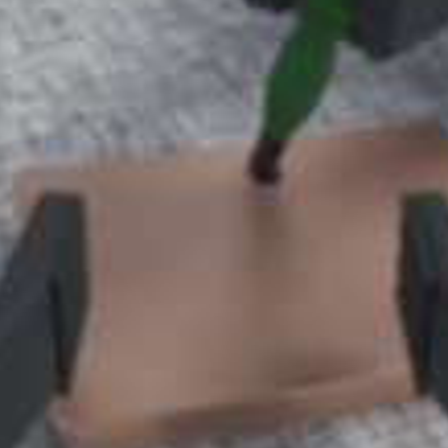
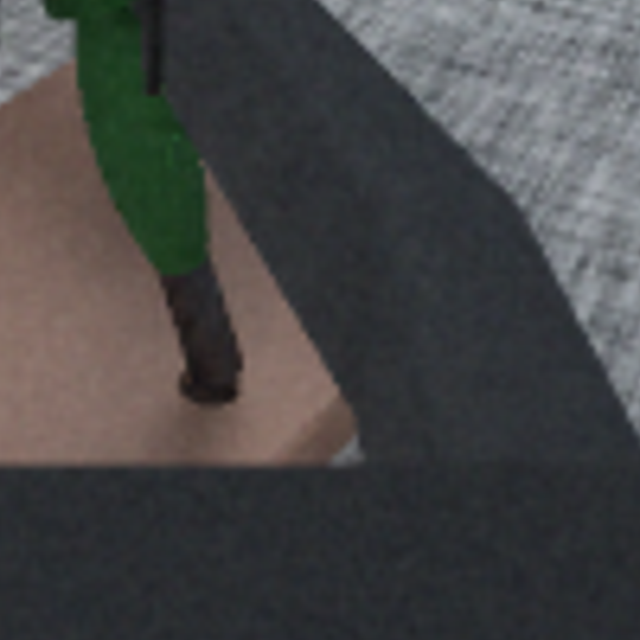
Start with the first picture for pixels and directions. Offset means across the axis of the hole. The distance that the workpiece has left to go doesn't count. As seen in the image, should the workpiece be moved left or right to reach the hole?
Right
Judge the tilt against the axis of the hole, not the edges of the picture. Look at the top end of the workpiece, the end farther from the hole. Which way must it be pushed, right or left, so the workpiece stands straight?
Left
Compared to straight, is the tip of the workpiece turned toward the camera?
No
